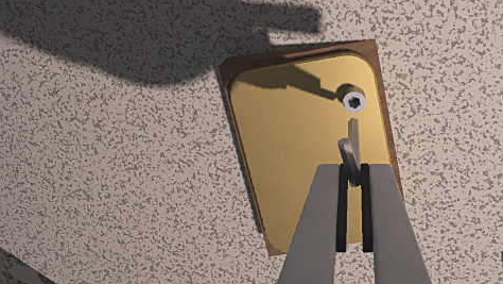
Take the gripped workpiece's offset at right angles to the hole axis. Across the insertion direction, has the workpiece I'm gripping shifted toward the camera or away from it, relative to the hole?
It has shifted away from the camera.
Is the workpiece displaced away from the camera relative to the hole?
Yes
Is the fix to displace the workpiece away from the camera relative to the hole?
No
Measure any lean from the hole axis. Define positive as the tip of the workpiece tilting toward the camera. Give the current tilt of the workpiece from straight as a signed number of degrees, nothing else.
2
